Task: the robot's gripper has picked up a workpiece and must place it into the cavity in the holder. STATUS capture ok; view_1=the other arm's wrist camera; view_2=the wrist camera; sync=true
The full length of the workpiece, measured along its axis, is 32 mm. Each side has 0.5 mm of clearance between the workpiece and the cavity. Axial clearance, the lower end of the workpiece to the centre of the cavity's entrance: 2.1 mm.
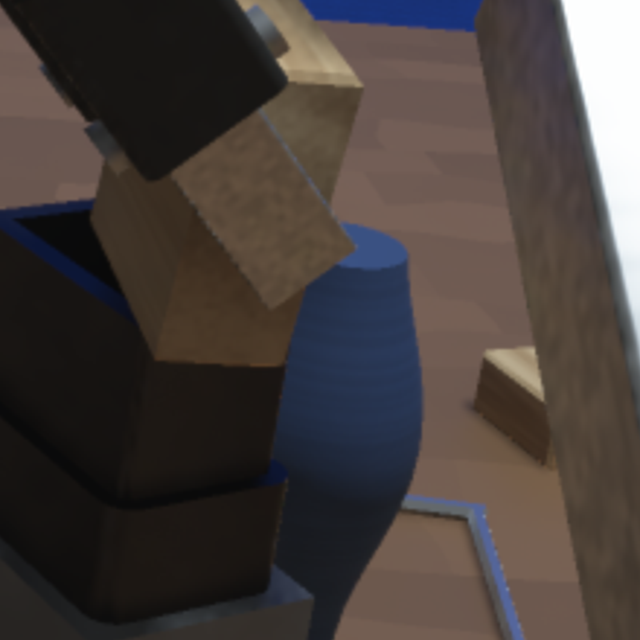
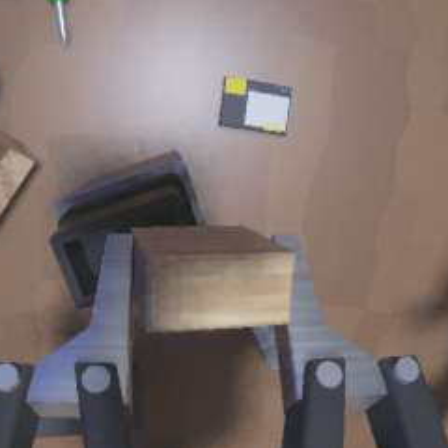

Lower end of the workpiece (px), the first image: (180, 295)
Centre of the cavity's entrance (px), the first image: (133, 258)
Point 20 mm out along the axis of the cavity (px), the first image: (159, 80)
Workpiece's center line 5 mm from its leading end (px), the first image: (191, 253)
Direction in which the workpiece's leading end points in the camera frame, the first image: [-0.14, 0.88, 0.46]
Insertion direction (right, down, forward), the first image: [-0.08, 0.94, 0.33]
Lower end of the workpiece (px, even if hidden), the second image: (186, 253)
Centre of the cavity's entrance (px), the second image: (125, 253)
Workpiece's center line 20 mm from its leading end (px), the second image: (207, 275)
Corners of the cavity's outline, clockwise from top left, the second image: (62, 244), (170, 207), (189, 263), (83, 297)
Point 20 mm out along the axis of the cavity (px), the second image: (118, 279)
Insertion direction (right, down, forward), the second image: [0.02, -0.31, 0.95]
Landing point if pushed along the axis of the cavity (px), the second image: (186, 251)
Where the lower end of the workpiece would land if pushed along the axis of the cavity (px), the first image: (177, 315)

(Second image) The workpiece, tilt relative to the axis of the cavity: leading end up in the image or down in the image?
Down

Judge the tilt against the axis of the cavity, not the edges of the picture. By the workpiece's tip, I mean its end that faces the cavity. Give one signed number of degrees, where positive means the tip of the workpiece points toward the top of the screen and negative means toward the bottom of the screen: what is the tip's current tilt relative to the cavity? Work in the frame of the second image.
-2.7

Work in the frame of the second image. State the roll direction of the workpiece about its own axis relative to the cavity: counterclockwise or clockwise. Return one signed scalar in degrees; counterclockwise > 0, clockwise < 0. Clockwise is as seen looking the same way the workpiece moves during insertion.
-18.6

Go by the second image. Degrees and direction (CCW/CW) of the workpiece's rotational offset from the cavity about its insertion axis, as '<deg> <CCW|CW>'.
18.6 CW

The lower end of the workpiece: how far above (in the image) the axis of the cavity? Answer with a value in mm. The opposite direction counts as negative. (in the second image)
0.6

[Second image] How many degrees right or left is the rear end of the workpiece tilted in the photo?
8.2° right.

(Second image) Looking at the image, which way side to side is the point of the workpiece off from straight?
Left

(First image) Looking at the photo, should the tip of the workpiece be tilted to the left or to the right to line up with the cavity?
To the right.

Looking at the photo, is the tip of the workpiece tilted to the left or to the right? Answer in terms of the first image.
To the left.
